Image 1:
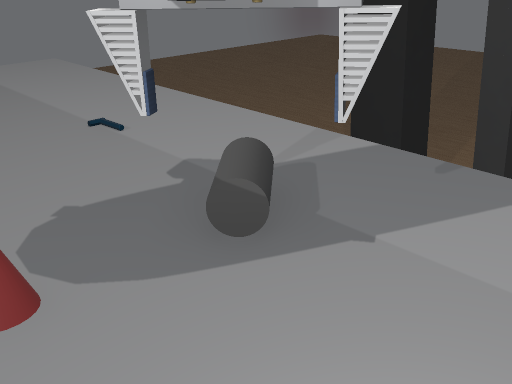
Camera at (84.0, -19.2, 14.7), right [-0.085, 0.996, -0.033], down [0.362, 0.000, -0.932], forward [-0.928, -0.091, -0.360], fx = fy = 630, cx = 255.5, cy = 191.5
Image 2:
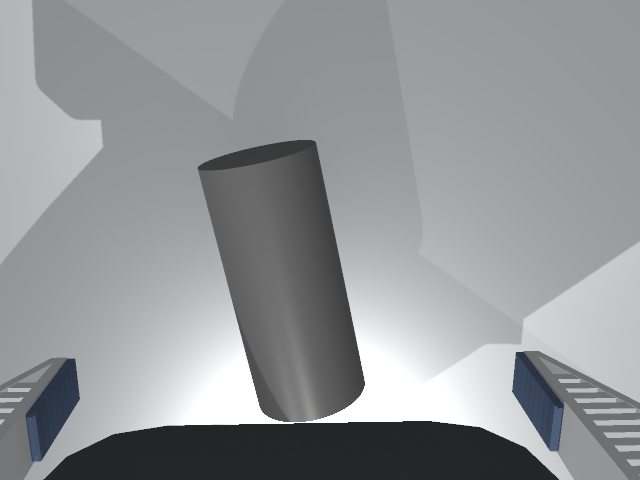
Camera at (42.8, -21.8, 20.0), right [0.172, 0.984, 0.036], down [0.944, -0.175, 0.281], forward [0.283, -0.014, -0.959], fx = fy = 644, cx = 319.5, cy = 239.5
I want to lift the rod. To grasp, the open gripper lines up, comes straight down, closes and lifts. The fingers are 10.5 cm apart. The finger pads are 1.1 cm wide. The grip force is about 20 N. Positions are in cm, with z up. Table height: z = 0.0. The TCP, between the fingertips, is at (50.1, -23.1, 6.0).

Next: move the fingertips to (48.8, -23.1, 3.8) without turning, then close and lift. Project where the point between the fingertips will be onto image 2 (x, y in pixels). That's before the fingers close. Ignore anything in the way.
(288, 291)

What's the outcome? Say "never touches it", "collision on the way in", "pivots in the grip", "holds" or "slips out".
never touches it
